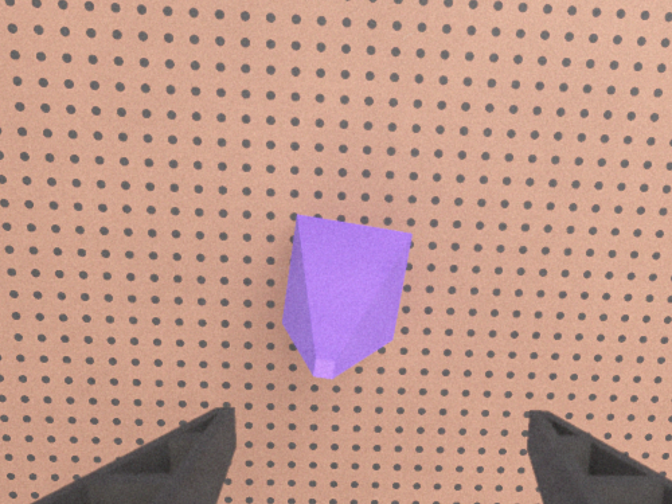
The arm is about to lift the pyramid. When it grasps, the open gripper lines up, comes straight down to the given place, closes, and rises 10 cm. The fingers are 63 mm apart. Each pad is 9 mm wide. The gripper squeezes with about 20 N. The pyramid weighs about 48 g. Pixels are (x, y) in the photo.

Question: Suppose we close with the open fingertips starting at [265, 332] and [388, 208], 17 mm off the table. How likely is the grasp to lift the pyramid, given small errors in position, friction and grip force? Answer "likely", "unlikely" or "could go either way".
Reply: could go either way
